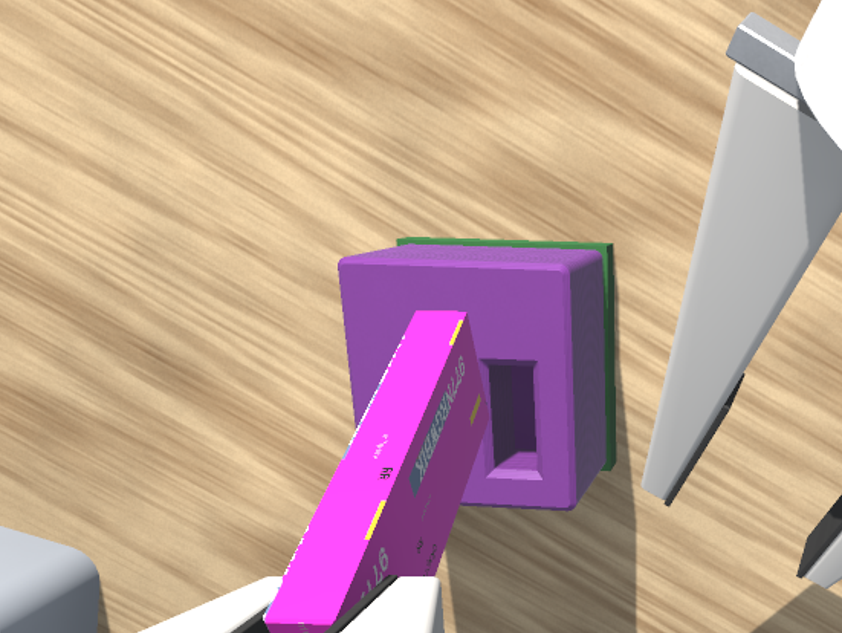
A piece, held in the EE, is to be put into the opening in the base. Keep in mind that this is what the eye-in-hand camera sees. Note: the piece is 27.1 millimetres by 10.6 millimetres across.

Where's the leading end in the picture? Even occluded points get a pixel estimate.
(454, 365)

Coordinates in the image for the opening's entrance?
(511, 420)

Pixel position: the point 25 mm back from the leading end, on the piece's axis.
(425, 437)

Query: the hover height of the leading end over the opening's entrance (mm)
41.6

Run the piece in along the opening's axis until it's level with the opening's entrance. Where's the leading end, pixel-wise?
(510, 333)

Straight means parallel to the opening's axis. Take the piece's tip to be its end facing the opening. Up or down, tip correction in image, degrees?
Down 23°

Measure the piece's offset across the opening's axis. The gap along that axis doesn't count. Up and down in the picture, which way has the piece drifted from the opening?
Up
